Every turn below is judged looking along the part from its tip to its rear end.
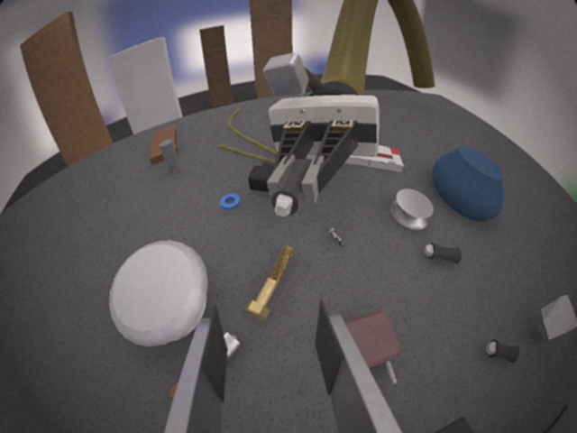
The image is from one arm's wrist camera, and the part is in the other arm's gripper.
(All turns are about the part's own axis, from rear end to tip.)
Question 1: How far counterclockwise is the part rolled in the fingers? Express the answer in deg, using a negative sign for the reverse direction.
-18.7
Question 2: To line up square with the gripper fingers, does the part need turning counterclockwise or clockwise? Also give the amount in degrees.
18.7 degrees counterclockwise
